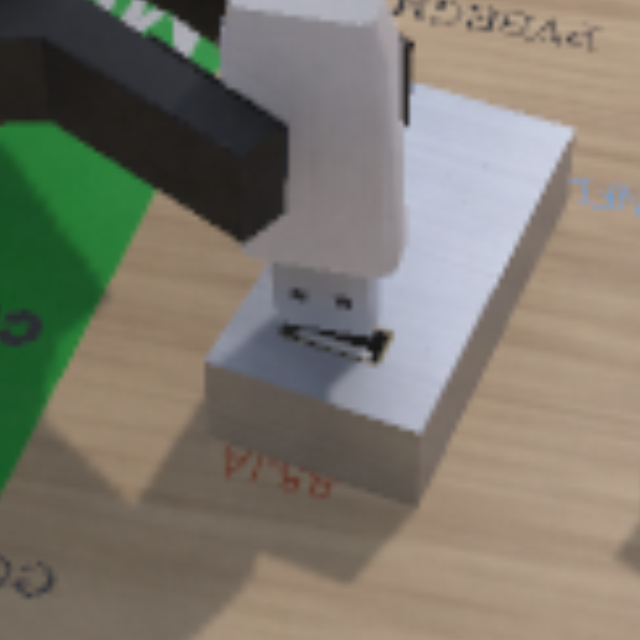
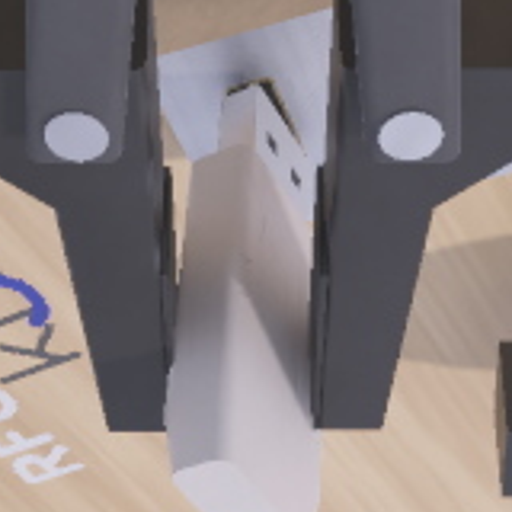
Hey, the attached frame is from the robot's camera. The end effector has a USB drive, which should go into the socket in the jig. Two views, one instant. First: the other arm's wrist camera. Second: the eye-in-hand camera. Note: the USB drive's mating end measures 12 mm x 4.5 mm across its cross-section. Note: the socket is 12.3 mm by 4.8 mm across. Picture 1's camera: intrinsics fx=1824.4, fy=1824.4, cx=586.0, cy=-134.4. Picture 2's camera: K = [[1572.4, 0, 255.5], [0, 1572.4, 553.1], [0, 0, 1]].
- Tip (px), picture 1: [328, 316]
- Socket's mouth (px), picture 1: [336, 333]
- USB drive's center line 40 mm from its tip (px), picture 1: [311, 65]
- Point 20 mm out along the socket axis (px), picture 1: [336, 214]
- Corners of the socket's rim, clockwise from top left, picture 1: [299, 304], [392, 334], [375, 363], [281, 332]
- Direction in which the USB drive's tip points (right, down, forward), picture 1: [-0.04, 0.81, 0.58]
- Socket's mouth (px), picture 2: [267, 128]
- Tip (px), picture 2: [267, 130]
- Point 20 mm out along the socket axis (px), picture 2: [265, 268]
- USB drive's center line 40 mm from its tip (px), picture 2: [246, 429]
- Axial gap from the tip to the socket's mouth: 2 mm
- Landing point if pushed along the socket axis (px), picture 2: [267, 117]
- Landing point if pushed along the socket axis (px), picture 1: [328, 327]

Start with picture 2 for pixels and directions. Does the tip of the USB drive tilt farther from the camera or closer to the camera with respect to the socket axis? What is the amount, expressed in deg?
Farther, 1°

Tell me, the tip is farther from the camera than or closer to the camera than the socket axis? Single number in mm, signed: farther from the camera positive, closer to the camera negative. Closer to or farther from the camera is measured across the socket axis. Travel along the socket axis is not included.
-1

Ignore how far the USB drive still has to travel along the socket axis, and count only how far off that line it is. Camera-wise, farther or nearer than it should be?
Nearer

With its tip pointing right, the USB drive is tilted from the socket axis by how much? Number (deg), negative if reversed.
2

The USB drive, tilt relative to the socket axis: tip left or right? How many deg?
Right, 2°

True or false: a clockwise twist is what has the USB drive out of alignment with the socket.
False

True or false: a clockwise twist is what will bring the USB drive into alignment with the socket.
True

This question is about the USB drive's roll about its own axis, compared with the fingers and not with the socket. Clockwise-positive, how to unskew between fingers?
+29°

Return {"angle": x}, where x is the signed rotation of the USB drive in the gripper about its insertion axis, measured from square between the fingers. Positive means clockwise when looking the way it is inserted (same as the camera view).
{"angle": -29}
